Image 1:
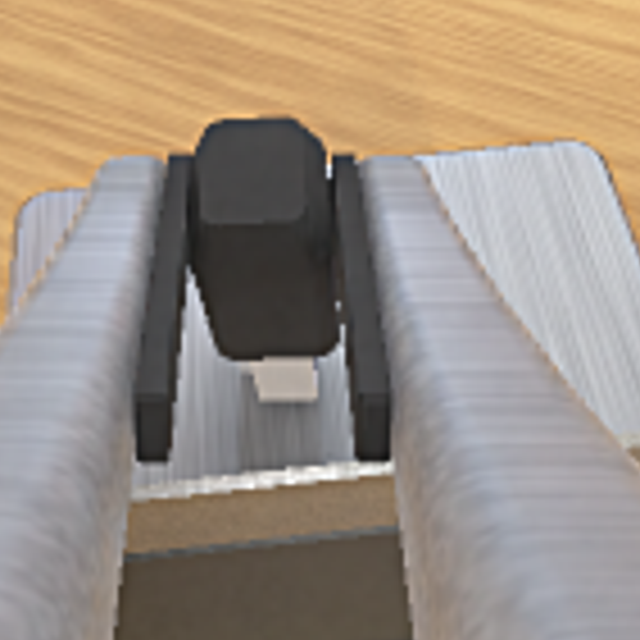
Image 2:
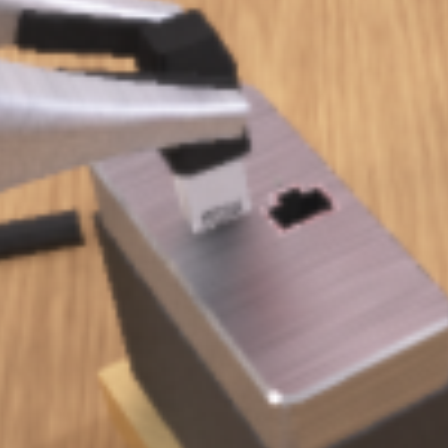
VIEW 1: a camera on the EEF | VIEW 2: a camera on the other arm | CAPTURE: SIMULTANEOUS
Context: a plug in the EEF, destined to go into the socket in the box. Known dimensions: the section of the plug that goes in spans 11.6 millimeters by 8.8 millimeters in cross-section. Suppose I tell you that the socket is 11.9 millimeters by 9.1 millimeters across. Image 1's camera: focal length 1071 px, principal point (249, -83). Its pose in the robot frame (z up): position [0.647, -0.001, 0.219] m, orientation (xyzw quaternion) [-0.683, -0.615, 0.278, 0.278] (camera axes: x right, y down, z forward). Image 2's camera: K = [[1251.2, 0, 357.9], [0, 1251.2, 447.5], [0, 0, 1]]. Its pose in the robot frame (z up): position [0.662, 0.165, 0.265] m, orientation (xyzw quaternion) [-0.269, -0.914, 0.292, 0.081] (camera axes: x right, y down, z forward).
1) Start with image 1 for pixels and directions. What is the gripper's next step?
Swing the plug's tail end 4° right and 2° farther from the camera, pivoting on its bottom. Twist it 5° counterclockwise, as seen from its tail end. Move the plug 4 mm right and 15 mm farther from the camera. Then slide it straight in.
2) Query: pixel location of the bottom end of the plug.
(288, 348)
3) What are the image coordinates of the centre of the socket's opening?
(325, 236)
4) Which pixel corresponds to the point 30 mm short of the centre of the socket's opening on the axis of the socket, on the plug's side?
(328, 91)
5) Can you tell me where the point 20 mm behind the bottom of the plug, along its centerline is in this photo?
(272, 268)
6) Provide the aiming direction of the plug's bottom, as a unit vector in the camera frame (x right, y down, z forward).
[0.11, 0.69, 0.71]
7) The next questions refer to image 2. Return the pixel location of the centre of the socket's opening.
(300, 208)
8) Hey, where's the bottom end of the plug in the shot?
(216, 212)
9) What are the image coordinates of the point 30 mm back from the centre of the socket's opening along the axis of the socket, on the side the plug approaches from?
(292, 80)
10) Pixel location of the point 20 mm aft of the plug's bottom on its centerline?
(198, 126)
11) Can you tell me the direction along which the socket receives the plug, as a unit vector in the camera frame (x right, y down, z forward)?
[0.01, 0.58, 0.82]
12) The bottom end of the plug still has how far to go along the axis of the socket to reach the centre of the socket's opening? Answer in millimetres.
2 mm
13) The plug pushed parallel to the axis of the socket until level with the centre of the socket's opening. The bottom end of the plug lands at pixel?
(217, 218)
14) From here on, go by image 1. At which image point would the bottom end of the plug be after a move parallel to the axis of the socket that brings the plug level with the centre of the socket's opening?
(288, 355)
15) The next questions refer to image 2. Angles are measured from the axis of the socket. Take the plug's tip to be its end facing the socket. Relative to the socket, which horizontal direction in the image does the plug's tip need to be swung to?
Left
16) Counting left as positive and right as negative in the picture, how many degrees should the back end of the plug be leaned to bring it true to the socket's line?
-3°
